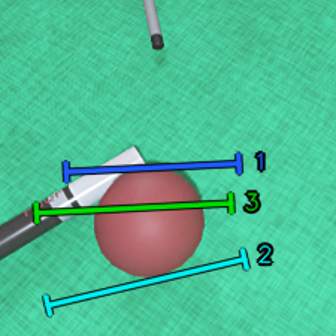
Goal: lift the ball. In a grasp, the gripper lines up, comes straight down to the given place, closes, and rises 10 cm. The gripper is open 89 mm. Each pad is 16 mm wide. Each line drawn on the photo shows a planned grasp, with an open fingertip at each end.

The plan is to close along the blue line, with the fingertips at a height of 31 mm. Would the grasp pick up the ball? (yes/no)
no
